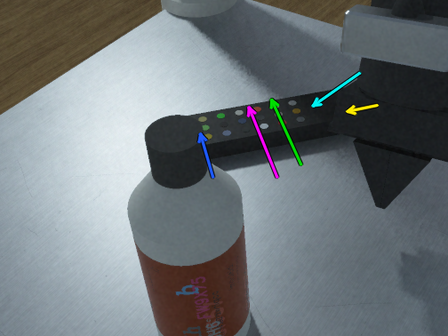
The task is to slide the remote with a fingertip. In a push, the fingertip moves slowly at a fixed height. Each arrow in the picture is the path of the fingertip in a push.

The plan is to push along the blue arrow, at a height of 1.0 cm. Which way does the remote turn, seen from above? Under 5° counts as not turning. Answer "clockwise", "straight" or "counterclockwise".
clockwise
